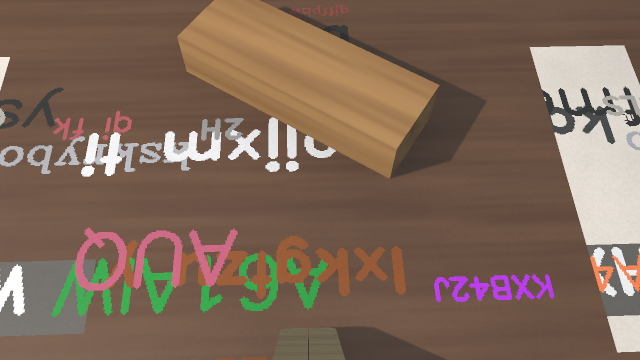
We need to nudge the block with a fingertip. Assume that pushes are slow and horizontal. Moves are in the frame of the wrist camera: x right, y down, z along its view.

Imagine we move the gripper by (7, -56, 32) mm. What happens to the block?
It slides, and turns counterclockwise by about 20° (seen from above).
